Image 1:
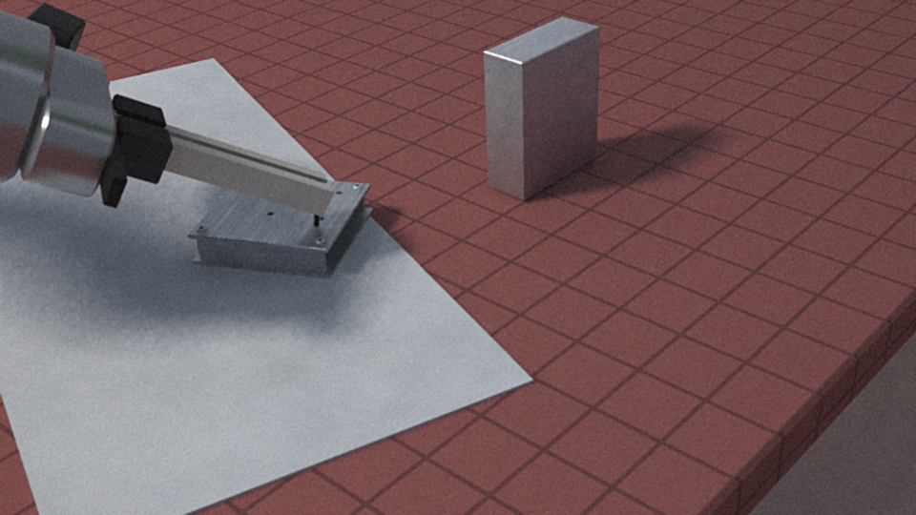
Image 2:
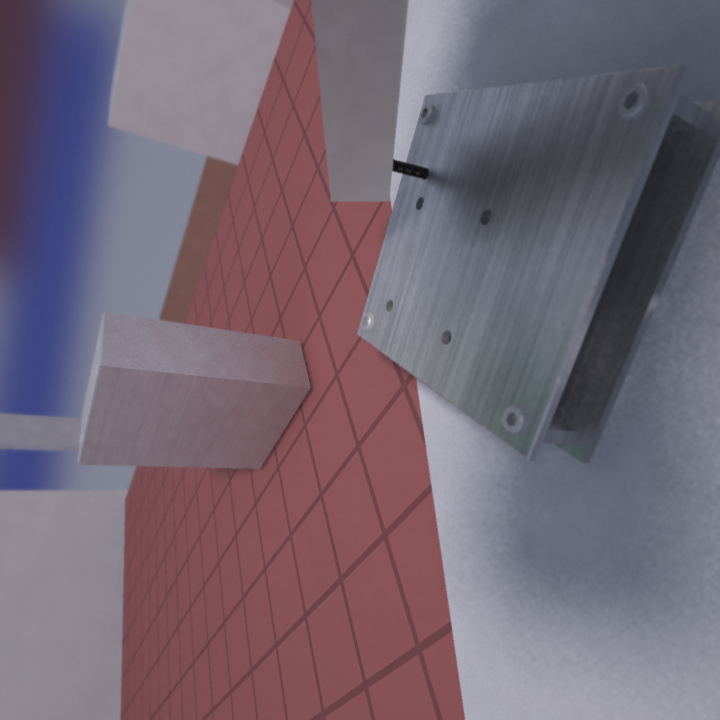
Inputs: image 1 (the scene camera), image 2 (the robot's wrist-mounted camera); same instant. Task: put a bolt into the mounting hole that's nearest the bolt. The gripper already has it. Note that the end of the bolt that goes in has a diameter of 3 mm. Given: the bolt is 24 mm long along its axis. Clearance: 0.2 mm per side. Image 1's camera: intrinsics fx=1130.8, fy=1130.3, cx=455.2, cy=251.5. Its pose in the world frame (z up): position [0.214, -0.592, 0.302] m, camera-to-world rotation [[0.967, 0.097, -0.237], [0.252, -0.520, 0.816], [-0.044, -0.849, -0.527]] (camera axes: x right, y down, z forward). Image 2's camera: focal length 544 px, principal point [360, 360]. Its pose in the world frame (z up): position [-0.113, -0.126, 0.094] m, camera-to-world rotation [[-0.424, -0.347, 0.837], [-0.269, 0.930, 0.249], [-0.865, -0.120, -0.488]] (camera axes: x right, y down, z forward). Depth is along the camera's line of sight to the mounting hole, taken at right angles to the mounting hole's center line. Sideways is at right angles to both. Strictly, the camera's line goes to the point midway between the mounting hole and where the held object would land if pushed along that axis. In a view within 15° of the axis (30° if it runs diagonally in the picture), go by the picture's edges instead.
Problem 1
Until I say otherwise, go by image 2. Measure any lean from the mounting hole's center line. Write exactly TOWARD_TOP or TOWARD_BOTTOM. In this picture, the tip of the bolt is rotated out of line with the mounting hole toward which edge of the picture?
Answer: TOWARD_TOP
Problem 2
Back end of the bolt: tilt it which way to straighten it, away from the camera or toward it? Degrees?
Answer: Toward the camera, 6°
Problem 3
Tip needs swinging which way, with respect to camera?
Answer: Away from the camera.
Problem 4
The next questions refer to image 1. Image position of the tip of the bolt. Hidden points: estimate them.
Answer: [316, 225]
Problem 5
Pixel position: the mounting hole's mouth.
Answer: [320, 218]
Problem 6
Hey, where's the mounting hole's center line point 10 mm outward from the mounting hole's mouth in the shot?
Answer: [318, 201]
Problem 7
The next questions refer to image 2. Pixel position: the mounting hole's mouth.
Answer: [419, 203]
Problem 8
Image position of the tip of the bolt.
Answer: [426, 174]
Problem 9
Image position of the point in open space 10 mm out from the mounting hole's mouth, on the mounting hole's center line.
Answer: [387, 193]
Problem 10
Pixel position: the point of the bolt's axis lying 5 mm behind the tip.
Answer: [409, 169]
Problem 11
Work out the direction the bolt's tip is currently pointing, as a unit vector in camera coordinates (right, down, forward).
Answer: [0.92, 0.10, 0.37]
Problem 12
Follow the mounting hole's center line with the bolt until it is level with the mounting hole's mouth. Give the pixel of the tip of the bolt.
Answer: [427, 174]
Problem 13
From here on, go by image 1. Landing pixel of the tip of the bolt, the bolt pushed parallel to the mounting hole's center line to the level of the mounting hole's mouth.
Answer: [316, 226]
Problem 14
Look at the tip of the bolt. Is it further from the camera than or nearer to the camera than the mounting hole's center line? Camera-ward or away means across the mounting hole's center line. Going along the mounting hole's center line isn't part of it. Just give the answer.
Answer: nearer
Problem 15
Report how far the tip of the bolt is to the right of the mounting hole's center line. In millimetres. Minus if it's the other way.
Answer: -3
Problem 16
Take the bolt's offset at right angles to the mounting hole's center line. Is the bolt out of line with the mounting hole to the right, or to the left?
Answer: left
